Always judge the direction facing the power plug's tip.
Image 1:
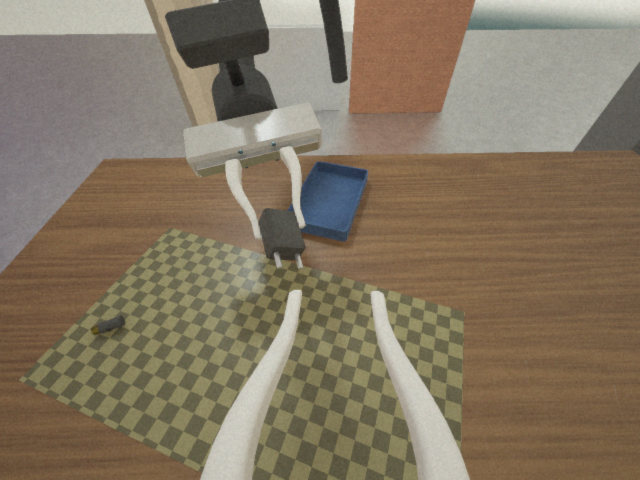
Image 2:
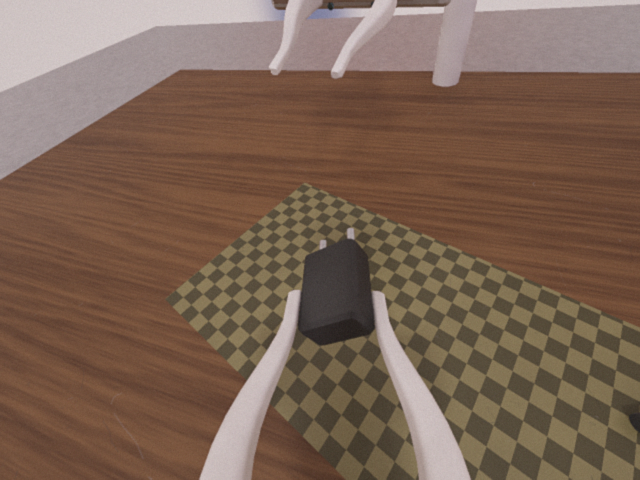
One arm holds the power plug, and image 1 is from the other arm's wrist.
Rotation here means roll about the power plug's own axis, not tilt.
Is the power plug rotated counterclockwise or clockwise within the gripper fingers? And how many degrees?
clockwise, 32°

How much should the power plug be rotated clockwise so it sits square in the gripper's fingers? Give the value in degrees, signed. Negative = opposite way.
-32

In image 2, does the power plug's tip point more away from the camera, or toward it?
away
